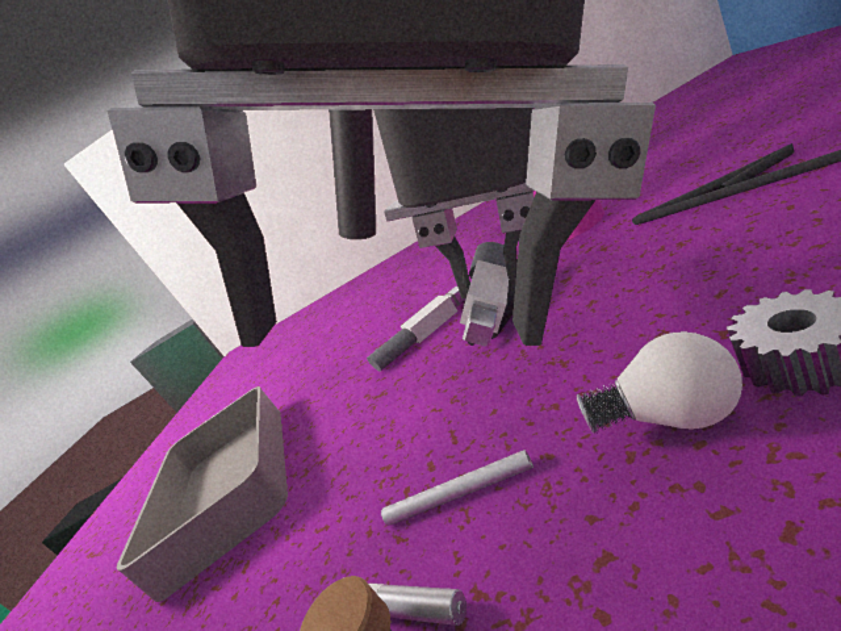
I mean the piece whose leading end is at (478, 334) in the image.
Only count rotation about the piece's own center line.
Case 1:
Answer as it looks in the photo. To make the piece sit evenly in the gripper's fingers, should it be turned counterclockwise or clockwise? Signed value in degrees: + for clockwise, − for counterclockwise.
-25

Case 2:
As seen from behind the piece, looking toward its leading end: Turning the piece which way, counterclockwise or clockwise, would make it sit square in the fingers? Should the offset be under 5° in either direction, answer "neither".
Clockwise
